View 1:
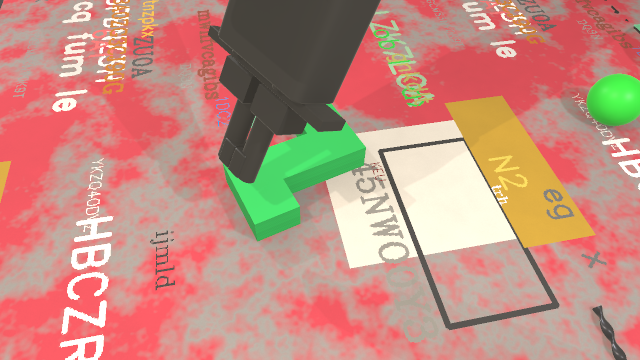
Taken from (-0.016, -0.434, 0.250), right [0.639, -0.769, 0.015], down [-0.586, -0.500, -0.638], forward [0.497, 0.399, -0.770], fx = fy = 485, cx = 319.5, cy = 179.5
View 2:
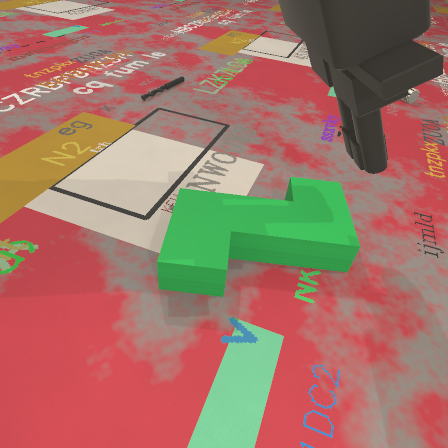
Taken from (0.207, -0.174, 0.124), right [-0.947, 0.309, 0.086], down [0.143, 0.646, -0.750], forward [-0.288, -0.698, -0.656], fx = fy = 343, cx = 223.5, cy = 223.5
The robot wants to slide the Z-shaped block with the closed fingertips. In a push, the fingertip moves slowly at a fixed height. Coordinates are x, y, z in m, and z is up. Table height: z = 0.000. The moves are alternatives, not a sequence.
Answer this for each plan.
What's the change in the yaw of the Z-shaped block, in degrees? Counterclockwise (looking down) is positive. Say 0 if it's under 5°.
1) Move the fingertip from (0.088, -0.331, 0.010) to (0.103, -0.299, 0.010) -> -18
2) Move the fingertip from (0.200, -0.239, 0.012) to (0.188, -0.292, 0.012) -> -27
